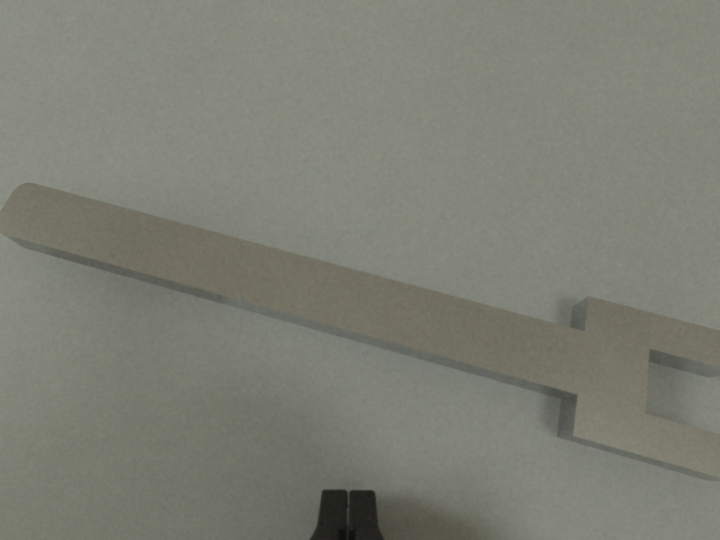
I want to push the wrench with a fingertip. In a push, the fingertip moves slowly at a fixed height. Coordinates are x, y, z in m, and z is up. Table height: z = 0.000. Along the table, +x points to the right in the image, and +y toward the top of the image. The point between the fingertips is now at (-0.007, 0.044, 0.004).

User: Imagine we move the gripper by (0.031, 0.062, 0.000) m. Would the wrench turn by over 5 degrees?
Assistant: Yes.

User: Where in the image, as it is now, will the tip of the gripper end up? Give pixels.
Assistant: (463, 258)

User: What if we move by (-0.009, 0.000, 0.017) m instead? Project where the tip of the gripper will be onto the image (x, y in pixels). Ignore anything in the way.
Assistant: (299, 526)

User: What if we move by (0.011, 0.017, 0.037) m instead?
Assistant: (415, 426)
